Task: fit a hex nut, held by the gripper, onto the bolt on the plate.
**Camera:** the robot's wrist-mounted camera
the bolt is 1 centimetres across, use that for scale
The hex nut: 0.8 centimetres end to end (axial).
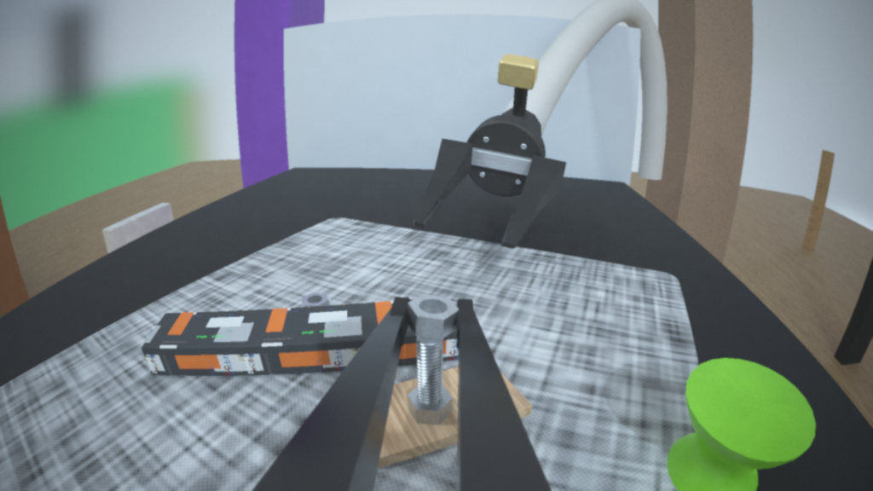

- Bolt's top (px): [429, 336]
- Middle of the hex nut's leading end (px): [431, 326]
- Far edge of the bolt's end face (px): [429, 329]
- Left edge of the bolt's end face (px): [416, 336]
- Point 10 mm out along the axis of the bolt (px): [429, 313]

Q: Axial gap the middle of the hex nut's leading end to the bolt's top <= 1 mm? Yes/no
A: No
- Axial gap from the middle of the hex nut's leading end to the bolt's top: 4 mm
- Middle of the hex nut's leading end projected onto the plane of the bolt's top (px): [431, 334]

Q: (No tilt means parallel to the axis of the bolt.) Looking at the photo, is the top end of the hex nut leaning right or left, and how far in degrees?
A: Right, 4.6°

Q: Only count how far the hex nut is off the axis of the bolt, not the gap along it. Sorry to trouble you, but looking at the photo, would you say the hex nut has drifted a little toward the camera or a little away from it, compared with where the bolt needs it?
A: away

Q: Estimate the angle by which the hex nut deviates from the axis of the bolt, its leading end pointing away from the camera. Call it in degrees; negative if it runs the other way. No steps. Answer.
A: 0.3
